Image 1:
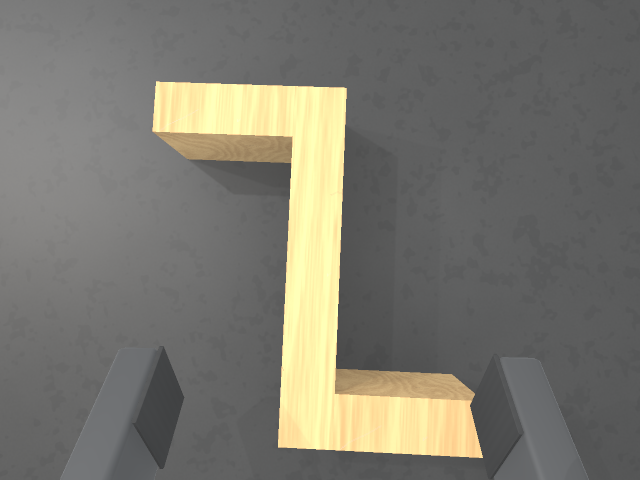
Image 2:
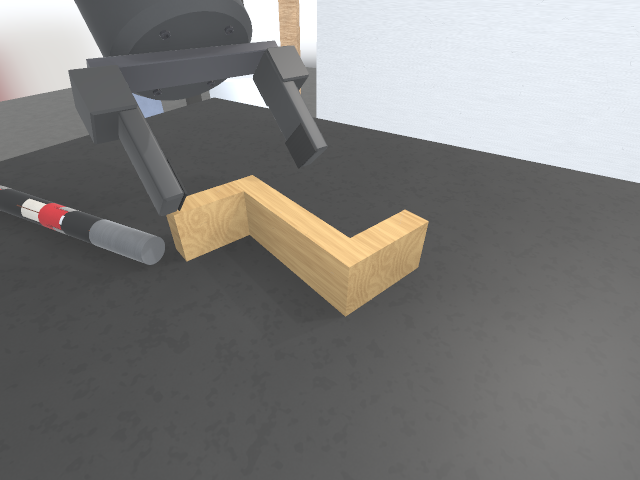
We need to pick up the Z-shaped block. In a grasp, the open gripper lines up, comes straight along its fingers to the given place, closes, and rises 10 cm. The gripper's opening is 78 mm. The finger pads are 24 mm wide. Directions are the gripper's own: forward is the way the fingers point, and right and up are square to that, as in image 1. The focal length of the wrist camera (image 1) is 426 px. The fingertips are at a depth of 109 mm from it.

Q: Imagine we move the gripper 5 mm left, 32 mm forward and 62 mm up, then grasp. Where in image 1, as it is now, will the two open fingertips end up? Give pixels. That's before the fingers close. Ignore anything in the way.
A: (130, 86) and (490, 90)

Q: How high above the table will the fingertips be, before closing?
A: 62 mm

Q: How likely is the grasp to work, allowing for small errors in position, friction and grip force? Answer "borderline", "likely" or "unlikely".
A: unlikely

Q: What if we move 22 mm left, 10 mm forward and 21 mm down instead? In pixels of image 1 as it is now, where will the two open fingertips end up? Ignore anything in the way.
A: (128, 380) and (381, 387)

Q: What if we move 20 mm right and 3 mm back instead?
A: (251, 385) and (565, 394)
